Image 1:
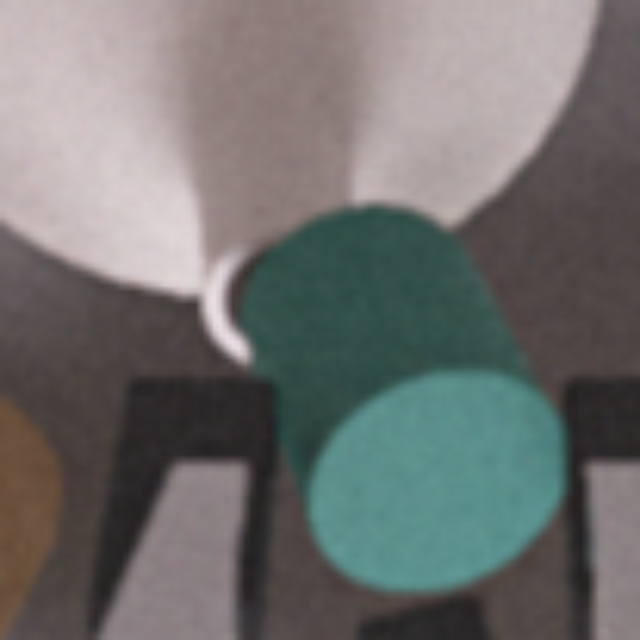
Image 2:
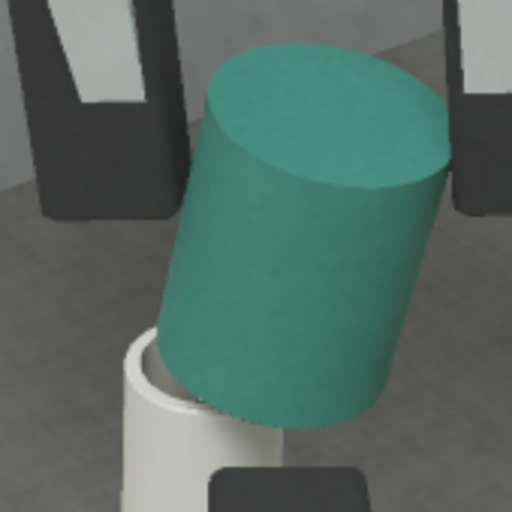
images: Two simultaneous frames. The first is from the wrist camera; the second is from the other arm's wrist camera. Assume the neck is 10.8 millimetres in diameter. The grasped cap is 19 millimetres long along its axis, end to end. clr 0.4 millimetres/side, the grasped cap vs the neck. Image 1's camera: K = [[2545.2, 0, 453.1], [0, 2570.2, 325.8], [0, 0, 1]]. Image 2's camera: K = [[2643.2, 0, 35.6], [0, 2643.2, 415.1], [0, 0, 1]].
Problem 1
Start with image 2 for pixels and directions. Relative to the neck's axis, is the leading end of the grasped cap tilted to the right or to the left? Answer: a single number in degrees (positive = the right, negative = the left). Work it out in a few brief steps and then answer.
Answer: Leading end at [271, 354]
10 mm back along its center line: [302, 232]
If it were straight, that would be at [279, 228]
The difference has a component of 23.6 px to the right
At about 15.8 px/mm, that's 23.6 / 15.8 = 1.5 mm
Its tail end leans asin(1.5 / 10) = 9° that way, so its leading end points to the left
Answer: -9
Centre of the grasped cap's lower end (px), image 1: [357, 305]
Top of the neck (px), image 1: [289, 299]
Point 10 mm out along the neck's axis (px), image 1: [302, 390]
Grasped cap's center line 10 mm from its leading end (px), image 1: [398, 394]
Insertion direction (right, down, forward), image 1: [-0.13, -0.56, 0.82]
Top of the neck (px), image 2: [206, 363]
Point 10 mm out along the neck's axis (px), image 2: [211, 238]
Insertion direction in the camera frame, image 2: [0.01, 0.79, 0.62]
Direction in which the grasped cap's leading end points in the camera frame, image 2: [-0.14, 0.76, 0.64]
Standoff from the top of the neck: 1.3 mm
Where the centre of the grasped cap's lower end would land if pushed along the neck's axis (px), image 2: [270, 369]
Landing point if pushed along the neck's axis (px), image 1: [355, 294]
